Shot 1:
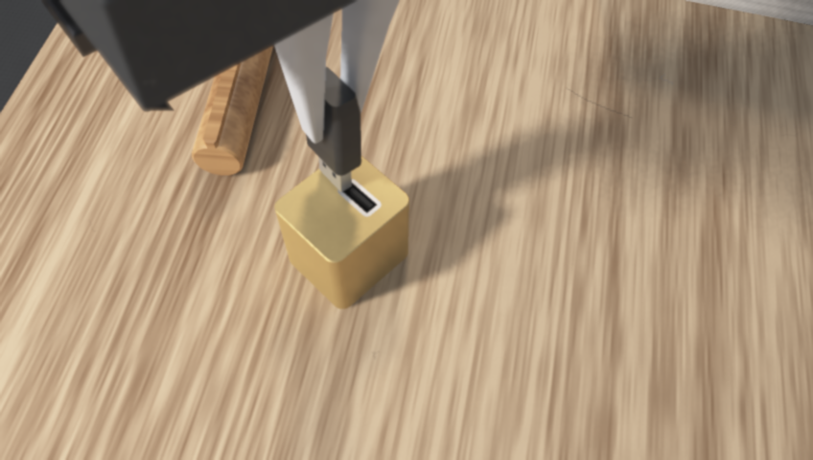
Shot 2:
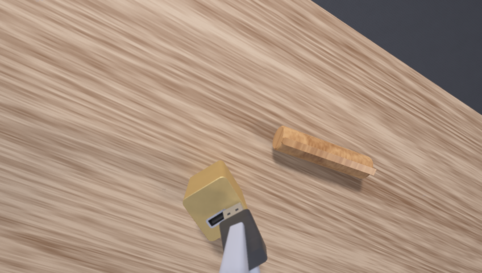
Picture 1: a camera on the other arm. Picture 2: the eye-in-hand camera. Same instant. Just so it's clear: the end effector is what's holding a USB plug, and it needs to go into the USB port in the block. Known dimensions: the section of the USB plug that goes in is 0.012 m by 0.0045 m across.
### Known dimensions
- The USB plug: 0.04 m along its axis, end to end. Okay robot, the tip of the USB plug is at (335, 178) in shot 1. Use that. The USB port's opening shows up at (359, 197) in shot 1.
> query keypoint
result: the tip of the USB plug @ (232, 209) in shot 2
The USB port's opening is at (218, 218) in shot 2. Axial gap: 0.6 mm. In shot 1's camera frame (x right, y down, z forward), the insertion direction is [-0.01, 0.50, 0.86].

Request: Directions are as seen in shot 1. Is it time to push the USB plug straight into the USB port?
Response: Not yet. Tilt the USB plug's back end 3° to the left and 5° nearer to the camera, pivoting on its tip. Turn it 6° anticlockwise, as seen from its back end. Move the USB plug 7 mm to the right and 8 mm nearer to the camera. Then push it straight in.
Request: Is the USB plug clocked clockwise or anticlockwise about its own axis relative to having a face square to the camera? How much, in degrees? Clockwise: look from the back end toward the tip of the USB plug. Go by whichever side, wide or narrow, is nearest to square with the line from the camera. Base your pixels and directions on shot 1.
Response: anticlockwise, 33°
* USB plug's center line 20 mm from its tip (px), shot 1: (332, 135)
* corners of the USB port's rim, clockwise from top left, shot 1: (340, 190), (351, 182), (377, 204), (366, 213)
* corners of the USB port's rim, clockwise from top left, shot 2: (207, 220), (224, 210), (228, 216), (211, 226)
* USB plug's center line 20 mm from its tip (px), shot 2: (239, 230)
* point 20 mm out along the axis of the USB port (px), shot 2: (219, 240)
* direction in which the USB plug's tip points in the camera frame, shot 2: [-0.21, -0.22, 0.95]
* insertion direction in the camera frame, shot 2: [-0.14, -0.17, 0.98]
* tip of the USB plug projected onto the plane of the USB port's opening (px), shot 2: (232, 208)
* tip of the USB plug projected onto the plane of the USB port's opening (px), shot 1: (335, 178)
